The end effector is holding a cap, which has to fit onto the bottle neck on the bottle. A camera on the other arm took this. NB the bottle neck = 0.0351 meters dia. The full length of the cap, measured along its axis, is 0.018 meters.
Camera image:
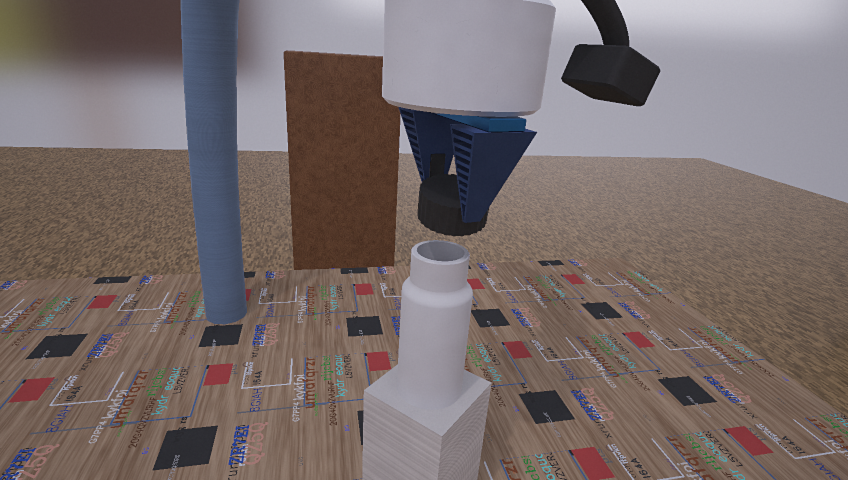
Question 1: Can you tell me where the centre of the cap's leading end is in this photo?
(451,217)
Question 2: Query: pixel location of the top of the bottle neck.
(440,251)
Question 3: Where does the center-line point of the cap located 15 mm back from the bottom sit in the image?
(454,194)
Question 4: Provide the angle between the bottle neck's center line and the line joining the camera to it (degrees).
66°
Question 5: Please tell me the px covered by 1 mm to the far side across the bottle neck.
0.7
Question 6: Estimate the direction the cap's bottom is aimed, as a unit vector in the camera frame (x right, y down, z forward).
[-0.08, 0.82, 0.56]
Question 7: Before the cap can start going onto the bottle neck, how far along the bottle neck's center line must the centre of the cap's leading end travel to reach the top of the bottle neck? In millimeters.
22 mm
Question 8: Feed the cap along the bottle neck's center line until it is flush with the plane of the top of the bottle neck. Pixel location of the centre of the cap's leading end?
(448,250)
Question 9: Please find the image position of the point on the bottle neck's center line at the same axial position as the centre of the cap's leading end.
(443,217)
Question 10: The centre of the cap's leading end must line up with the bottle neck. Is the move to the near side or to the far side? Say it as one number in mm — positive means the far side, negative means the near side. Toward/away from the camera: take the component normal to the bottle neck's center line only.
-1
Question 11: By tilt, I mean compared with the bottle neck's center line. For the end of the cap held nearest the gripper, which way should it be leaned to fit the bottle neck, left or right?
left
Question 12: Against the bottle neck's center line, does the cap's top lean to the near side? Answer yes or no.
Yes
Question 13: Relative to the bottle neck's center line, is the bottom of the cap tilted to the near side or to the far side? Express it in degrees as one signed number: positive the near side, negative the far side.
-11
